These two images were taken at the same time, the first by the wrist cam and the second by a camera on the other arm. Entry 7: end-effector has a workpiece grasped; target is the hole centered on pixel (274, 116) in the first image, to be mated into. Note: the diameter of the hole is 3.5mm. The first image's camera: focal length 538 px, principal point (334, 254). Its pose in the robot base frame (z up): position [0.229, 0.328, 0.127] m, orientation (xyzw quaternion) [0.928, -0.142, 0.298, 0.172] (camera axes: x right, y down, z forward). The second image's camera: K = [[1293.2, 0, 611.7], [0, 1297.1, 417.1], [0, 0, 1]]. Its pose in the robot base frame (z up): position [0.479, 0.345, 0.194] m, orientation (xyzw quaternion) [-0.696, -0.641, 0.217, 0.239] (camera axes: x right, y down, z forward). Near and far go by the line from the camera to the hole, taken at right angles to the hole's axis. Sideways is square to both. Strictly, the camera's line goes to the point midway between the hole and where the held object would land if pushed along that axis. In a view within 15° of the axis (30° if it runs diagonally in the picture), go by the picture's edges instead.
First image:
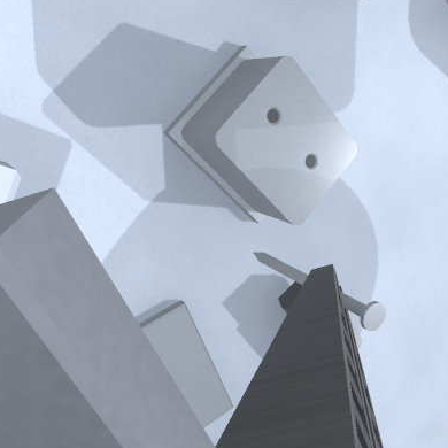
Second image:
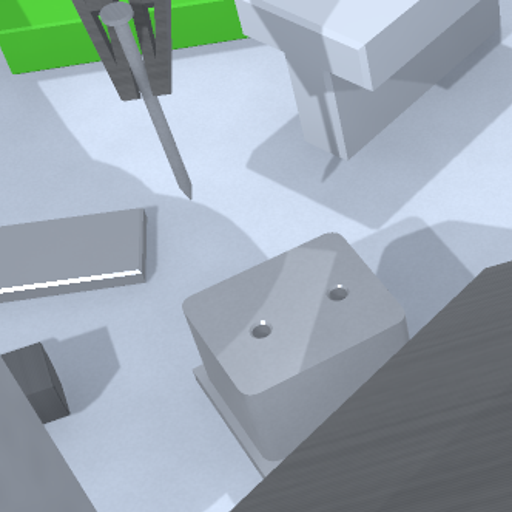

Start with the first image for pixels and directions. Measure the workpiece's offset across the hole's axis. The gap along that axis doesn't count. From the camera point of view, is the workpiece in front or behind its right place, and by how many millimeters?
In front, 1.8 mm
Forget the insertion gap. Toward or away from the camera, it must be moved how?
Away from the camera
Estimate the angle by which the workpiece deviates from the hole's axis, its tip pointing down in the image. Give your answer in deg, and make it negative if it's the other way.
-2
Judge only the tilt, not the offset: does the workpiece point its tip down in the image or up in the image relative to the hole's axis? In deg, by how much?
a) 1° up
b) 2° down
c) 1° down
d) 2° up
d
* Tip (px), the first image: (254, 252)
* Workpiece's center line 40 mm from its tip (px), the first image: (360, 309)
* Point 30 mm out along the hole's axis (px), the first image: (347, 121)
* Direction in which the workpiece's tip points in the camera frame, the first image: [-0.61, -0.27, 0.74]
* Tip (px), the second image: (190, 199)
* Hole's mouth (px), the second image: (337, 292)
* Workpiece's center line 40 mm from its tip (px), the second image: (123, 30)
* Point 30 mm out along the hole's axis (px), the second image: (310, 177)
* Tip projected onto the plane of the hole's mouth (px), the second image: (202, 234)
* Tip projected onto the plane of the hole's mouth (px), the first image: (235, 244)
